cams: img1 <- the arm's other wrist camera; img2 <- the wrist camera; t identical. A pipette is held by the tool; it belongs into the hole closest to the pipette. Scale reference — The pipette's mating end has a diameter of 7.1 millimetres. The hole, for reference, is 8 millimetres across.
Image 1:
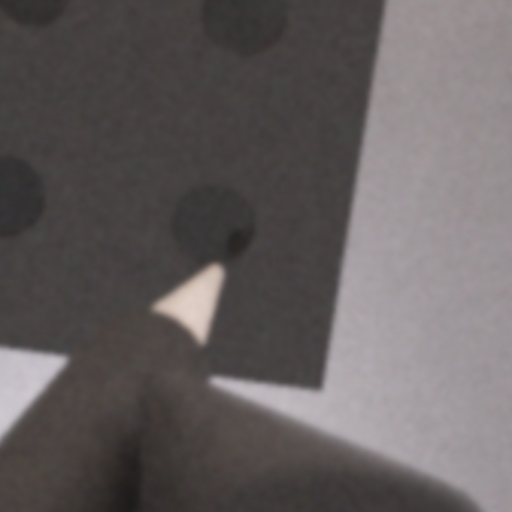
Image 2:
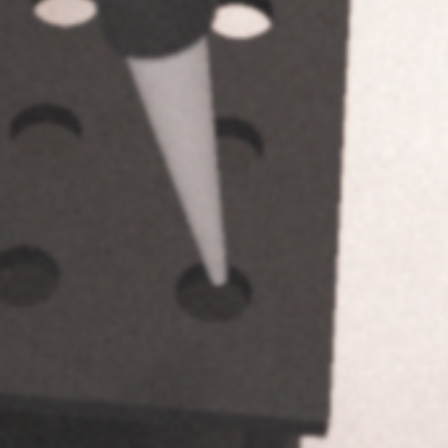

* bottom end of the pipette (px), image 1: (215, 273)
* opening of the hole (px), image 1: (212, 224)
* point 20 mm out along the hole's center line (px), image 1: (226, 273)
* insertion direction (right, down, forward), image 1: [0.06, -0.19, 0.98]
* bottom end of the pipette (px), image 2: (218, 278)
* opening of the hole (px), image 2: (213, 291)
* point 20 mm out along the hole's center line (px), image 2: (227, 163)
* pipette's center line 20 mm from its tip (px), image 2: (188, 143)
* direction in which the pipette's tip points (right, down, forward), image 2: [0.24, 0.48, 0.84]
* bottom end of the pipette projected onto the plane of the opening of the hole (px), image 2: (214, 316)
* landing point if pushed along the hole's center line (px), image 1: (211, 257)
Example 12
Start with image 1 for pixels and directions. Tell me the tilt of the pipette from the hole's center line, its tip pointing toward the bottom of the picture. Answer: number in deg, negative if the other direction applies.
1
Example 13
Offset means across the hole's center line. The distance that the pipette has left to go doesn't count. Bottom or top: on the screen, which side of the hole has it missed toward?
bottom
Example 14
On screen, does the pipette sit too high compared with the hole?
No
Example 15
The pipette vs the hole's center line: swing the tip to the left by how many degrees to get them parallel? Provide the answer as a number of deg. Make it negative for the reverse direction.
12
